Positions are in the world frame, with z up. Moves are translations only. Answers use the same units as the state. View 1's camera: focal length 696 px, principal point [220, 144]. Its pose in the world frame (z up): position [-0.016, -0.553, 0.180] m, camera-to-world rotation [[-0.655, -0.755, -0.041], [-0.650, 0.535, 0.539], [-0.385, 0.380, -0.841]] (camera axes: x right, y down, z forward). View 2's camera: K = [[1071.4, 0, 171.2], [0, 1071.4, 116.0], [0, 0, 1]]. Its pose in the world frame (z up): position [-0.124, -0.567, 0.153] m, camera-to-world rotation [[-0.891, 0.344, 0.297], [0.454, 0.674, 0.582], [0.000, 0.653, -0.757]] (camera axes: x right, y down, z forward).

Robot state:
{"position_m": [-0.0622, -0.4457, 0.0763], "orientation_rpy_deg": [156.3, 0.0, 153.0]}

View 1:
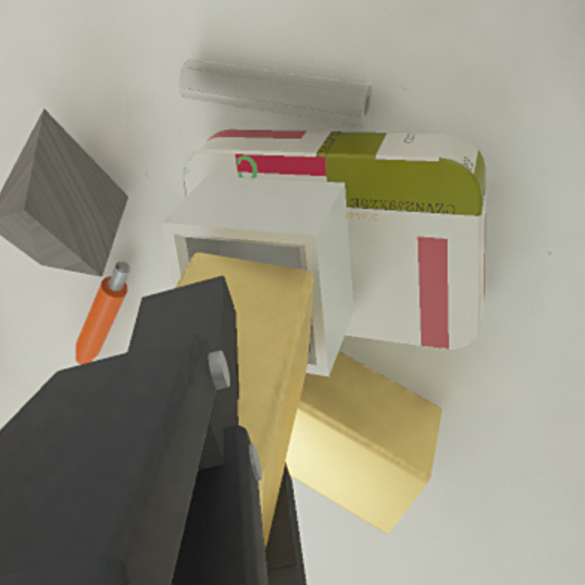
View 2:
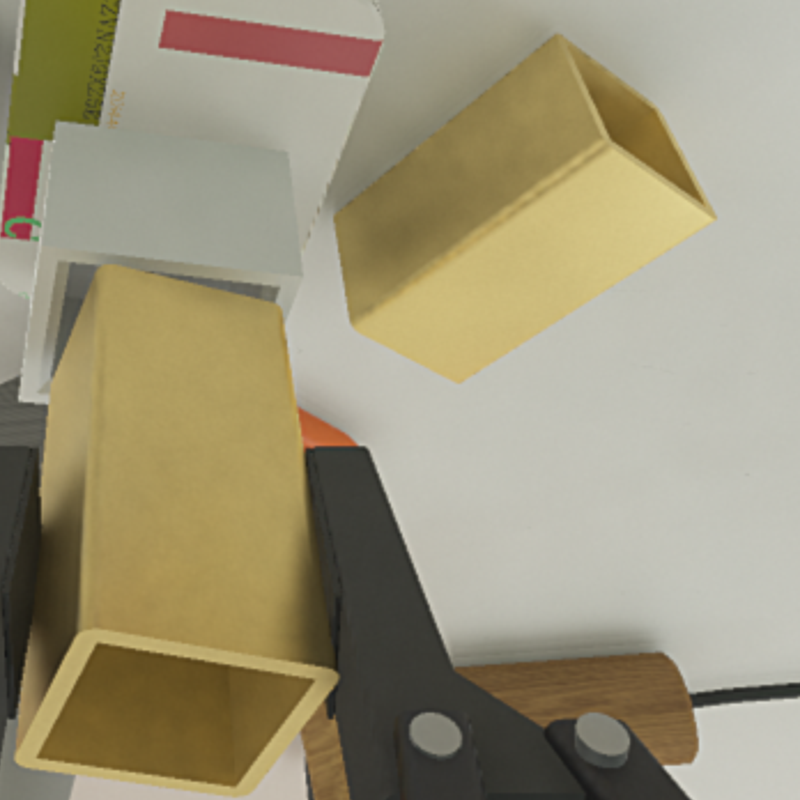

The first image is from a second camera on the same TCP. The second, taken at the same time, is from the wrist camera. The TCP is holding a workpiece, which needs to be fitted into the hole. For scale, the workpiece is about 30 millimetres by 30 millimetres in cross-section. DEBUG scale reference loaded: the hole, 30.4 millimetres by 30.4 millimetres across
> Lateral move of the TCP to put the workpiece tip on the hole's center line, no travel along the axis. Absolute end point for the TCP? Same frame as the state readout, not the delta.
[-0.0595, -0.4446, 0.0763]
